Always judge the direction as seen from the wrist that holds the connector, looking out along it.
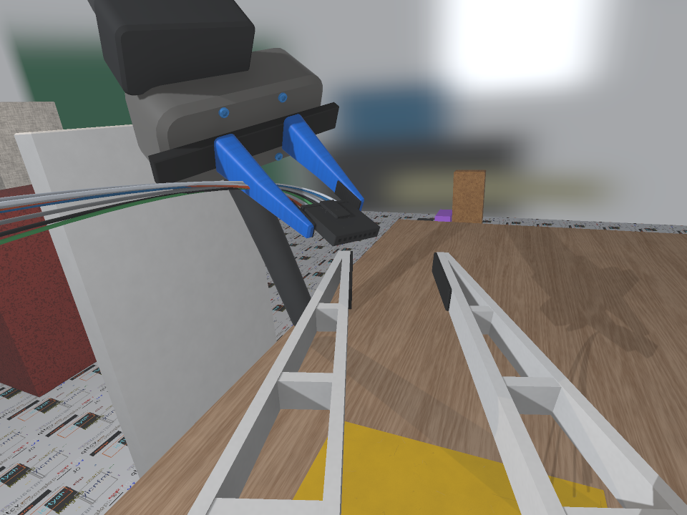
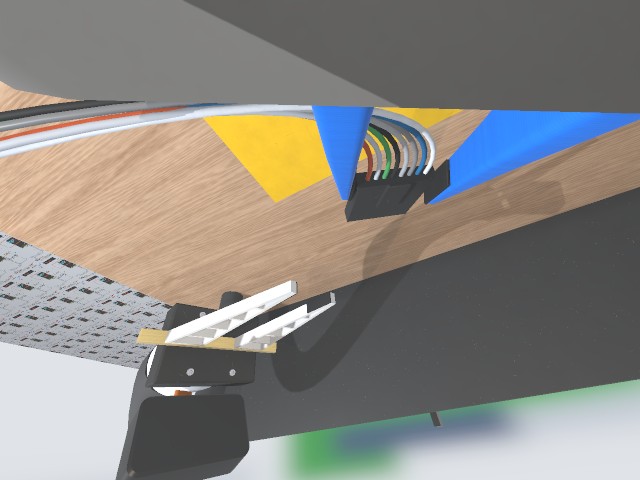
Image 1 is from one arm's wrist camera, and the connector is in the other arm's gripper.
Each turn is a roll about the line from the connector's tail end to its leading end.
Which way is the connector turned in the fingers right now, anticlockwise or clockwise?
Anticlockwise

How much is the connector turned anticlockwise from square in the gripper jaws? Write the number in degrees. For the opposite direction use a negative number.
14
